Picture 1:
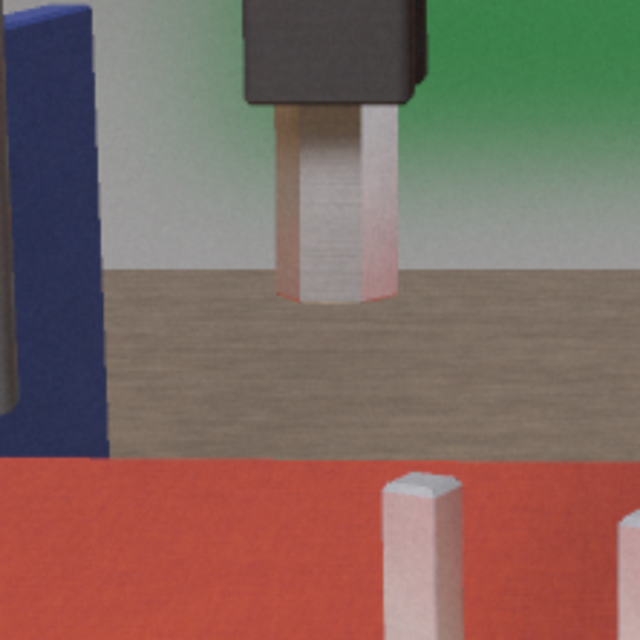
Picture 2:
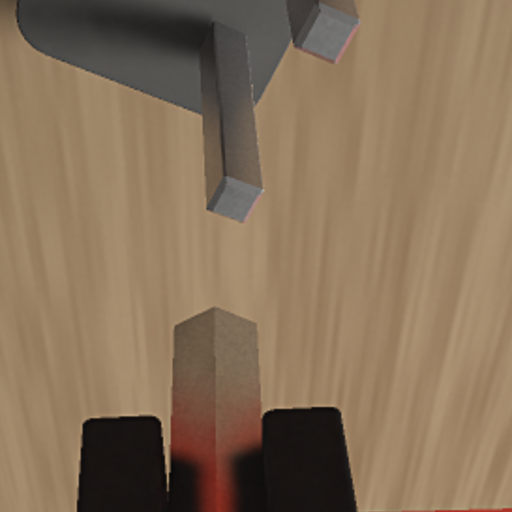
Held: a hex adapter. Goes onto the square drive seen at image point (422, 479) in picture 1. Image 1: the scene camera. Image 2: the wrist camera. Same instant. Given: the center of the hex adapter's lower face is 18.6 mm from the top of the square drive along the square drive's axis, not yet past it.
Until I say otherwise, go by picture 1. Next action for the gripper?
Turn the hex adapter 26 deg clockwise, as seen from its tail end. Shift the hex adapter 9 mm right and 4 mm to the near side. Then slide it straight on.
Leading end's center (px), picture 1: (336, 295)
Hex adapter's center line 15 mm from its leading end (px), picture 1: (336, 150)
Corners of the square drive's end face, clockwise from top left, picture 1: (387, 482), (412, 470), (456, 476), (431, 488)
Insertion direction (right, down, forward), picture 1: [0.02, 0.98, 0.18]
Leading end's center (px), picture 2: (216, 340)
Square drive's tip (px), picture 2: (235, 203)
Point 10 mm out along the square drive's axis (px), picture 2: (238, 247)
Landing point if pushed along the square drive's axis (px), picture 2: (211, 254)
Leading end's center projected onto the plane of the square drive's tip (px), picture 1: (340, 470)
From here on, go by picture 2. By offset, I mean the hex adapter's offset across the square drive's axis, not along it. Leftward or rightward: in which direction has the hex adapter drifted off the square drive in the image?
Leftward
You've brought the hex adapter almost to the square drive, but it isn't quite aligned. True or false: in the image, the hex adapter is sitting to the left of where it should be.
True
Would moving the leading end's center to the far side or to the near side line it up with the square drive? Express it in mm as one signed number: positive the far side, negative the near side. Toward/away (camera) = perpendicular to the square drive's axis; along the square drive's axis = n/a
-9
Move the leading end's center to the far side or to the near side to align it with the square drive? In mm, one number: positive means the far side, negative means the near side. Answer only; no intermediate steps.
-9
